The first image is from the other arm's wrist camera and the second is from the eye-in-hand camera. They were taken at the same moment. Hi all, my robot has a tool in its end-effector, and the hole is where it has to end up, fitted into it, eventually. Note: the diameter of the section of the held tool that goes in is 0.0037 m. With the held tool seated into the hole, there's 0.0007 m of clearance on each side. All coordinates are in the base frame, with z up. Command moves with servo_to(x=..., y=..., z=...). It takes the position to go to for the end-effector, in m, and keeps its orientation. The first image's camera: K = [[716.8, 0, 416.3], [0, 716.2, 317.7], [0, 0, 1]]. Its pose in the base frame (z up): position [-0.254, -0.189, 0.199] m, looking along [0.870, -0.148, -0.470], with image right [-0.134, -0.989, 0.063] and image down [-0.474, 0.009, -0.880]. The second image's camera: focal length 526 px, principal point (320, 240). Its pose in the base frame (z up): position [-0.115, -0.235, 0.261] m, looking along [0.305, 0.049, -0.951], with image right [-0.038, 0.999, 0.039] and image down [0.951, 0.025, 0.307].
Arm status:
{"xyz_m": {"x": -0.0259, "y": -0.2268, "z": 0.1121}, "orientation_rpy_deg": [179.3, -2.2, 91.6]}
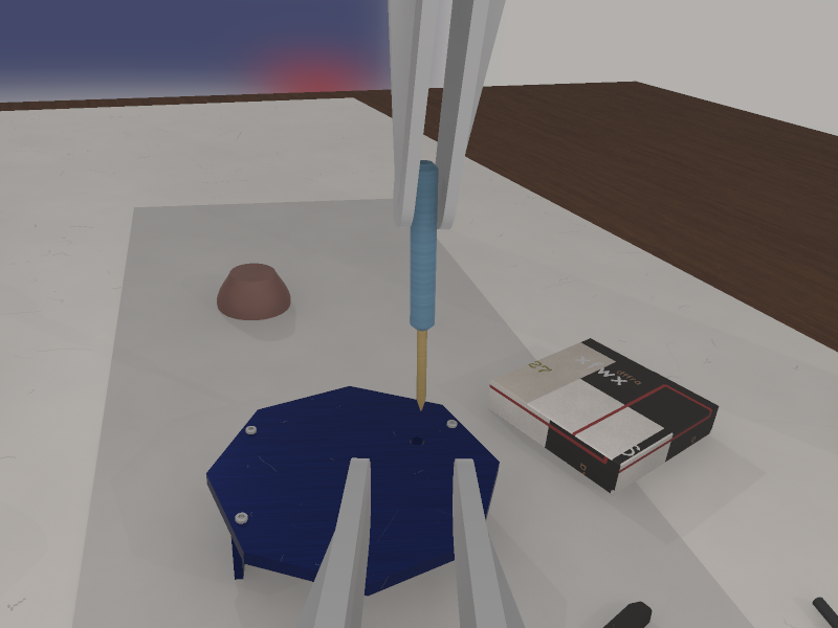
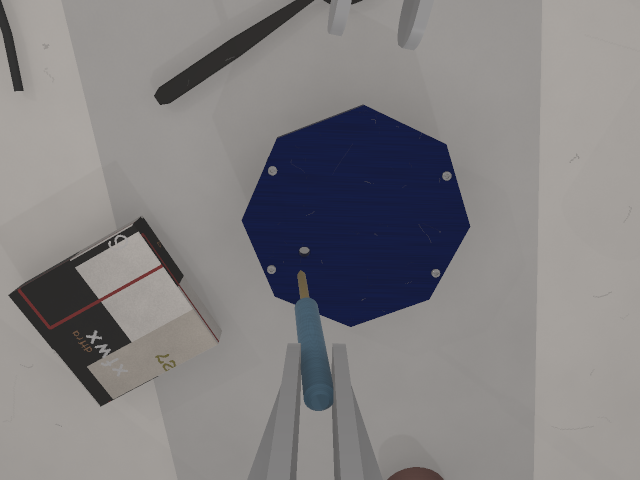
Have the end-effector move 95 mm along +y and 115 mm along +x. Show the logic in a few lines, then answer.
Now at {"x": -0.0259, "y": -0.2268, "z": 0.1121}
Move by {"x": 0.1150, "y": 0.0950, "z": 0.0000}
x: -0.0259 + 0.1150 = 0.0891
y: -0.2268 + 0.0950 = -0.1318
z: 0.1121 + 0.0000 = 0.1121
Answer: servo_to(x=0.0891, y=-0.1318, z=0.1121)
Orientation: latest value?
[179.3, -2.2, 91.6]
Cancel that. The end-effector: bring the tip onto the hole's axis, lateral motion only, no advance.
servo_to(x=-0.0314, y=-0.2252, z=0.1121)
